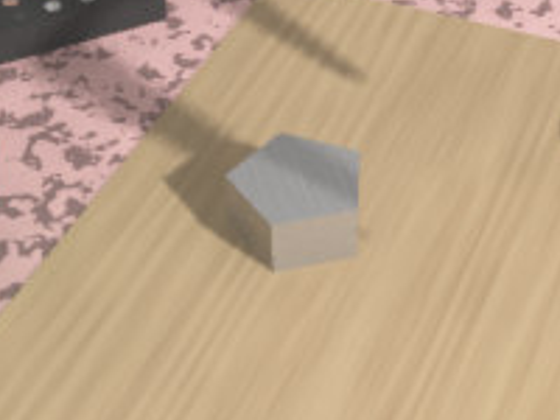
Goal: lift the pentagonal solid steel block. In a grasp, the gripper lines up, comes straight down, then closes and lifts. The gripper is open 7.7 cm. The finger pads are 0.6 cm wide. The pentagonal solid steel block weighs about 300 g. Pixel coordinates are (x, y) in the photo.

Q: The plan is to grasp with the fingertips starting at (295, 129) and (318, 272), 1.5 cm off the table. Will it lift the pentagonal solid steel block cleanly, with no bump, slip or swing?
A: Yes.
